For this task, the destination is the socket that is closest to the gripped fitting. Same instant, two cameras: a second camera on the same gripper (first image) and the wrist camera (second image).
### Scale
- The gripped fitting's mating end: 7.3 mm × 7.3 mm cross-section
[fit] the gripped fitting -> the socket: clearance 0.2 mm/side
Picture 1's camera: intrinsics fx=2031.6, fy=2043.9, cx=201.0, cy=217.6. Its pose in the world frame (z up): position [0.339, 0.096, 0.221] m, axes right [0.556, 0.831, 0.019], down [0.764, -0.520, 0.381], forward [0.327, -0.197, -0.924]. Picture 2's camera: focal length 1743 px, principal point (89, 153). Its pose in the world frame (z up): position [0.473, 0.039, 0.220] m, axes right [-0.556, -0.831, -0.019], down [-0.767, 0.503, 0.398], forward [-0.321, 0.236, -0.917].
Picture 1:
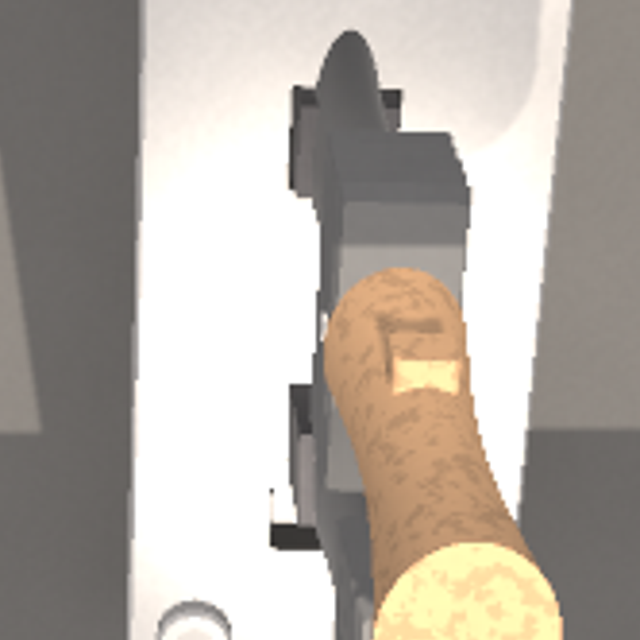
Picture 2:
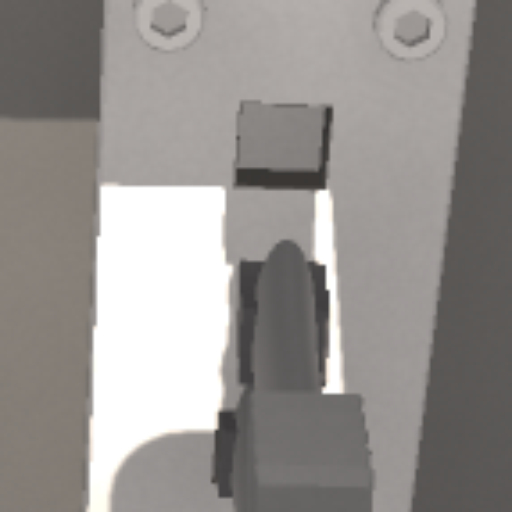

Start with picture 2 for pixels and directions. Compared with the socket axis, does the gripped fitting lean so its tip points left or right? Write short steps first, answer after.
Tip at (279, 296)
20 mm back along its center line: (291, 425)
If it were straight, that would be at (301, 421)
The difference has a component of 10.5 px left
At about 13.25 px/mm, that's 10.5 / 13.25 = 0.8 mm
Its tail end leans asin(0.8 / 20) = 2° that way, so its tip points right
Answer: Right

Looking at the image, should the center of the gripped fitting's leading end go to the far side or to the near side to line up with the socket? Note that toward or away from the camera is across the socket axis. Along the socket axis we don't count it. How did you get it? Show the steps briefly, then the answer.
Picture 2: tip at (279, 296), socket at (283, 147)
Picture 1: tip at (335, 423), socket at (320, 506)
Let g be the gap along the axis, d the offset away from picture 2's camera, and s the offset to the right in picture 2
s ≈ -2.7 mm
In picture 2 it looks 12.6 mm out along the axis: 0.4 g + 0.91 d + 0.02 s = 12.6
In picture 1 it looks -5.9 mm out along the axis: 0.51 g - 0.86 d + 0.05 s = -5.9
Solving: g = 7.0 mm, d = 10.8 mm
Answer: Near side

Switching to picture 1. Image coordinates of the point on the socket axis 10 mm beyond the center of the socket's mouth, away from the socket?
(330, 574)

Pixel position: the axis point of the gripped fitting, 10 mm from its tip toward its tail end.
(352, 489)

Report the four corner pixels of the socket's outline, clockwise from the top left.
(274, 462), (372, 464), (366, 549), (270, 547)

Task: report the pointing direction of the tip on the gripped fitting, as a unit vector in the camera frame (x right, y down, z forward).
[-0.06, -0.36, 0.93]

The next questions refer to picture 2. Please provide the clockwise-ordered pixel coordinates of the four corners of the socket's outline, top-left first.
(241, 104), (331, 107), (323, 189), (235, 185)

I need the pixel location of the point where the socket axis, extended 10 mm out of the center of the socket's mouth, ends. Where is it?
(293, 195)

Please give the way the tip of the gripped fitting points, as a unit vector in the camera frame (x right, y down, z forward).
[0.06, -0.41, 0.91]

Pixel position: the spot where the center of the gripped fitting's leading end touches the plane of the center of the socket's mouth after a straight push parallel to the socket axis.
(273, 260)

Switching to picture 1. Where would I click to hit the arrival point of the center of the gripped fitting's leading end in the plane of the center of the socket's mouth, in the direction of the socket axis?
(328, 381)

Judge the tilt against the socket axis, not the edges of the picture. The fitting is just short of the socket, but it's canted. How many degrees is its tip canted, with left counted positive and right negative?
+2°
